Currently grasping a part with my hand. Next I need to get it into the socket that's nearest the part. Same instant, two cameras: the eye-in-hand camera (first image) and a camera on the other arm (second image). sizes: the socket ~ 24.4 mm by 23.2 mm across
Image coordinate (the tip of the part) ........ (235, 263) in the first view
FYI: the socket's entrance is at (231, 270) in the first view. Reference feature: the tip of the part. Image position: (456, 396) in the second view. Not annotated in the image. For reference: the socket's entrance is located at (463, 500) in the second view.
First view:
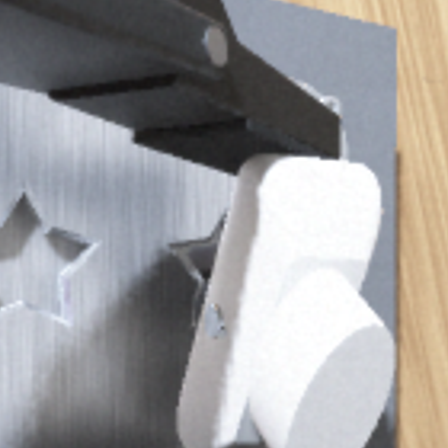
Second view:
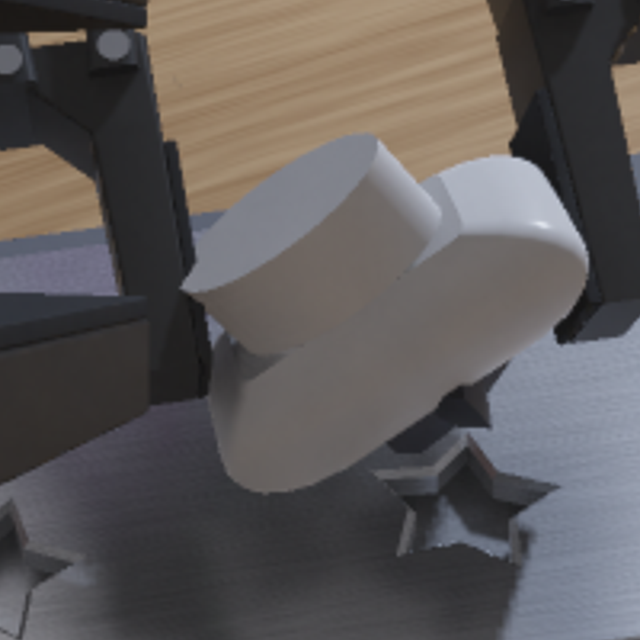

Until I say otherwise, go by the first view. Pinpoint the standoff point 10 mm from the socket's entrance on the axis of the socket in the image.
(252, 267)
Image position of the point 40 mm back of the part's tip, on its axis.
(327, 397)
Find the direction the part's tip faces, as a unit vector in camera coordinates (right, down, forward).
[-0.44, -0.56, 0.70]
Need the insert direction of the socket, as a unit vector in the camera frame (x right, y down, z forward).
[-0.53, 0.00, 0.85]
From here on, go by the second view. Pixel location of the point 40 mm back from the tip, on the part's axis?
(293, 230)
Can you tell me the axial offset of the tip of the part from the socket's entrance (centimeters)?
1.50 cm
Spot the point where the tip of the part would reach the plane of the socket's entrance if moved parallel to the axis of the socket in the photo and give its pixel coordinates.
(454, 472)
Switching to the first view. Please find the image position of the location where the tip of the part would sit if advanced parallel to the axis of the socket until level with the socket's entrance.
(205, 267)
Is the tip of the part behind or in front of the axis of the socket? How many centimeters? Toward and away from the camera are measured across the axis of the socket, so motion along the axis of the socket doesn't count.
in front, 0.56 cm
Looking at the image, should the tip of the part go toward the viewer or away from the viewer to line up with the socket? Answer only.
away
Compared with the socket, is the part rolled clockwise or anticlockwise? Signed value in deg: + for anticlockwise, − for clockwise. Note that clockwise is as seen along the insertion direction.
0.3
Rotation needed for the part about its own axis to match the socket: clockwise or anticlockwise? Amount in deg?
clockwise, 0.3 degrees
